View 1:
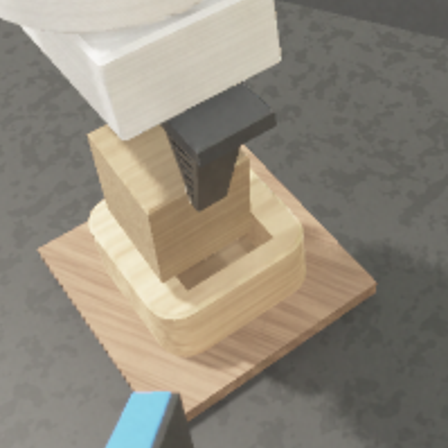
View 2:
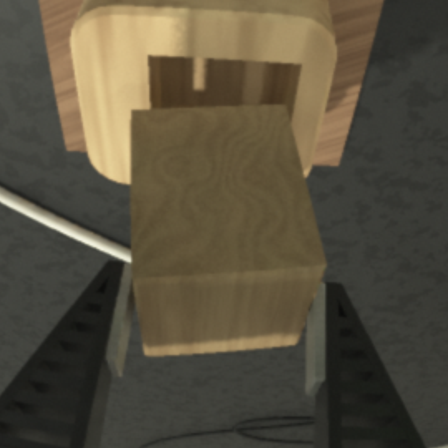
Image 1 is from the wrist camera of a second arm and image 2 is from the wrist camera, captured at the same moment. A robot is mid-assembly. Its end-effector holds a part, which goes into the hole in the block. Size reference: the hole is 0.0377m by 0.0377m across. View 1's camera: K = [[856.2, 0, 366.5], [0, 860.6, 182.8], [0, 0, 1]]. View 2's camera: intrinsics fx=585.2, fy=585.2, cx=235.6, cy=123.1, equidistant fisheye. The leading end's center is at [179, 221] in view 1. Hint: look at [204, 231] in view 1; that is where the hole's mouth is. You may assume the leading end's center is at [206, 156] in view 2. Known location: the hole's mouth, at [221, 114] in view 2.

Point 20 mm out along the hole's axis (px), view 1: [196, 197]
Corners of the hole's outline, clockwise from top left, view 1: [134, 224], [219, 177], [274, 237], [187, 291]
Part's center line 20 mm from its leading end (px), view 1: [175, 191]
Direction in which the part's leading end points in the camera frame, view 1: [-0.10, 0.56, 0.82]
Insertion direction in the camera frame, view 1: [-0.01, 0.64, 0.77]
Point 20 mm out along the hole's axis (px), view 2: [218, 172]
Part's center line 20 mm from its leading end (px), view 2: [213, 218]
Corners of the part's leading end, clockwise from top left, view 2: [134, 109], [281, 104], [266, 194], [142, 200]
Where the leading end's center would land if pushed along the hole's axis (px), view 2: [208, 132]
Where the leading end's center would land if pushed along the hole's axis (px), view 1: [183, 235]

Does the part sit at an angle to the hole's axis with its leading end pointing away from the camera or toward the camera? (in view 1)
Away

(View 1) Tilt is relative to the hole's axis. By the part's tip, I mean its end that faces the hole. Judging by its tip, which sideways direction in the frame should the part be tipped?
Right

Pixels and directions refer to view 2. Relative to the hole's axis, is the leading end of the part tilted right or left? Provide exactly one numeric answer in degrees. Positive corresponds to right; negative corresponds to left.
-8

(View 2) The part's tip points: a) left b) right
a
